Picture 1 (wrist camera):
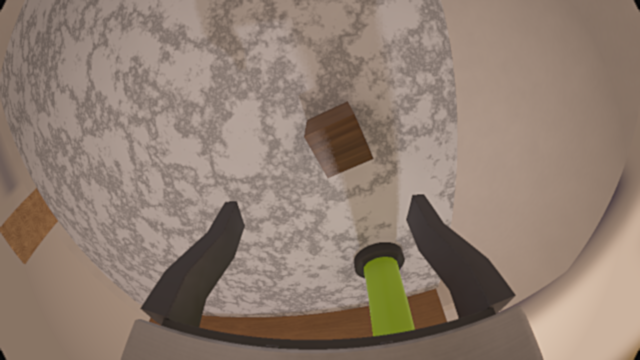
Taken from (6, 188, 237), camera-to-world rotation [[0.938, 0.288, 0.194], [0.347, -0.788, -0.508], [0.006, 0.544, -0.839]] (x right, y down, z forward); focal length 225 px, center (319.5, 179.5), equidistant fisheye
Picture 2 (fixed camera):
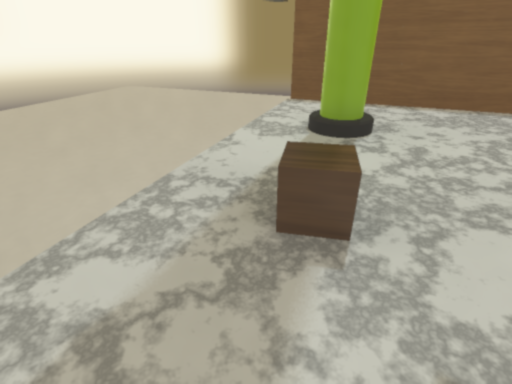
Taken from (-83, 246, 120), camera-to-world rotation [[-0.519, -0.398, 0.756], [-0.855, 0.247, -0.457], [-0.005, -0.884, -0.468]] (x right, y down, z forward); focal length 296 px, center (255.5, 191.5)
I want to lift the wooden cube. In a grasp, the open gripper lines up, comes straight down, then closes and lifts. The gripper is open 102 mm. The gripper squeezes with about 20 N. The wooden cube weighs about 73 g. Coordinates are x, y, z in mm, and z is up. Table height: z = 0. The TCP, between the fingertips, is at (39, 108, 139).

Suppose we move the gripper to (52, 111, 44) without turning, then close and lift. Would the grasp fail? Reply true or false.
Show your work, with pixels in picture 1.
Open fingertips: (282, 149) and (388, 145)
Their height above the table: 44 mm
Way in: clear.
The fingers overlap it by 5 mm from their tips.
Width at the pads: 60 mm
Once gripped, the pads press on it about 10° from head-on.
Weight: about 73 g
Center of mass: (338, 137), 1 mm horizontally from the middle of where it's gripped
The pads can hold that.
Answer: false
